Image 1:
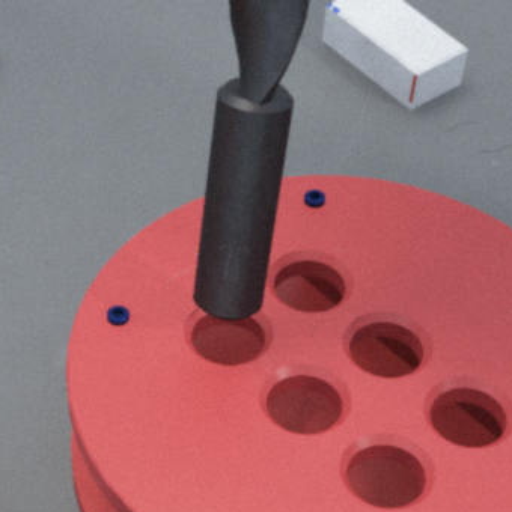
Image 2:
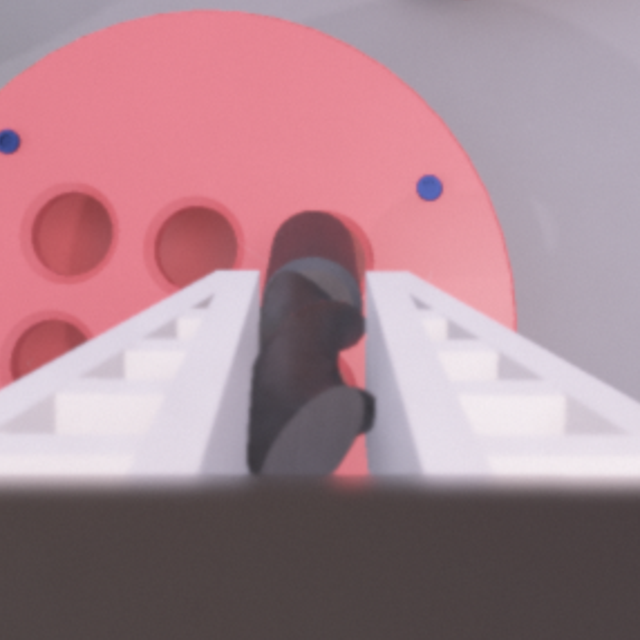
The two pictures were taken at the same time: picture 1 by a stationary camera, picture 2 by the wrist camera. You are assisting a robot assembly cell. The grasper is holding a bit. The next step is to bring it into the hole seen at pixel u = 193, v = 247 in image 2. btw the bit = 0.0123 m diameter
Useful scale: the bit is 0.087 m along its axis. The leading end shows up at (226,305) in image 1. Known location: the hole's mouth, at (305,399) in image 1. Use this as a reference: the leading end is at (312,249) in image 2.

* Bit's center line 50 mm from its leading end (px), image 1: (265,21)
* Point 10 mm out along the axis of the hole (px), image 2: (178,242)
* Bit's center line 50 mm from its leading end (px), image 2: (311,333)
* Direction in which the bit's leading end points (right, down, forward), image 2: [-0.02, -0.07, 1.00]
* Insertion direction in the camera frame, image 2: [0.11, 0.18, 0.98]
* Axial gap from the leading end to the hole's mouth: 8 mm
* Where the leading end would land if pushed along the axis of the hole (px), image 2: (319,253)
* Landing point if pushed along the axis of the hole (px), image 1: (224,337)
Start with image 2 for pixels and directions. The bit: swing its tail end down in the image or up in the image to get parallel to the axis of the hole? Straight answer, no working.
Up
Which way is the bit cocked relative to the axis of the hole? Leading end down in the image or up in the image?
Up
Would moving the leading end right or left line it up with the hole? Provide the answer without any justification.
Left
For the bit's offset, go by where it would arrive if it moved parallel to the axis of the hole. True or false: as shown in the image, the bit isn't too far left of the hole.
True
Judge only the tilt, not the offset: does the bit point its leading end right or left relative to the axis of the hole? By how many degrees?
Left, 7.3°
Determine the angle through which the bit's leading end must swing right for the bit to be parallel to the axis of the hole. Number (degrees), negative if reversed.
7.3
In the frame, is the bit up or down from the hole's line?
It's down from the line in the frame.
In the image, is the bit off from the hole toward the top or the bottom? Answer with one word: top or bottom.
bottom
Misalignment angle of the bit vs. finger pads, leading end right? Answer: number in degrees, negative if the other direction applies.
0.0
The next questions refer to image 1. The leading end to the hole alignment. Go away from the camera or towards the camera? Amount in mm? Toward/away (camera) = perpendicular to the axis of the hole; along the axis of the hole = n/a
Towards, 12 mm
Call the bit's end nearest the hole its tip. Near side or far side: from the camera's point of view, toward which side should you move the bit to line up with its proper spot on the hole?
Near side
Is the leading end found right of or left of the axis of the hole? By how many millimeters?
Left, 15 mm
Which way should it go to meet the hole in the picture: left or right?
Right
